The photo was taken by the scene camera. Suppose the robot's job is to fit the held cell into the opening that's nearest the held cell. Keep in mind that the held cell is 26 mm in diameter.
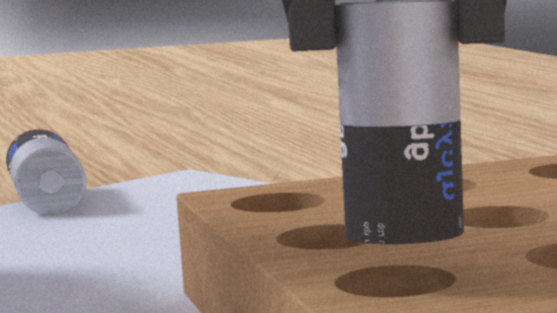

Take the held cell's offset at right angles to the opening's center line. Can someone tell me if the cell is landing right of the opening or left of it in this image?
It's landing right of it.
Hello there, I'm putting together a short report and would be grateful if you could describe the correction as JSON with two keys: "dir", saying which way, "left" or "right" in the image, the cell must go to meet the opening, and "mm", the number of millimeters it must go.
{"dir": "left", "mm": 2.4}
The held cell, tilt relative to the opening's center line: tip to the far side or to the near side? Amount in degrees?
Near side, 4 degrees
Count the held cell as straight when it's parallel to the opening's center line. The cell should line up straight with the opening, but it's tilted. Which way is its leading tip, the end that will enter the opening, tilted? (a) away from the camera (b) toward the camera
b
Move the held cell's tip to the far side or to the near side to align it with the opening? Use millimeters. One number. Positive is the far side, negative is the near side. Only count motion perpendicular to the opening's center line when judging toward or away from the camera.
-0.6
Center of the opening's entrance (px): [395, 280]
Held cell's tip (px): [404, 235]
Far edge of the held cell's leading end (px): [404, 226]
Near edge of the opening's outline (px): [395, 297]
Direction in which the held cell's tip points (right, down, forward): [0.03, 0.98, 0.20]
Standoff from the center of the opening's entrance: 10.0 mm
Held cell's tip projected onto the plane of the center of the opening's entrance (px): [406, 279]
